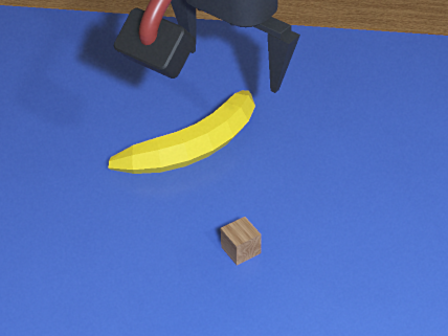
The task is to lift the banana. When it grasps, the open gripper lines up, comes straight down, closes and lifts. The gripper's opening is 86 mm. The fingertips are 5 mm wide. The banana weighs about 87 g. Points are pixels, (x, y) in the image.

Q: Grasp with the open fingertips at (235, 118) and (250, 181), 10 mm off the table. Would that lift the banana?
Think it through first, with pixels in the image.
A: Way in: a finger hits the banana at (232, 104).
Answer: No.
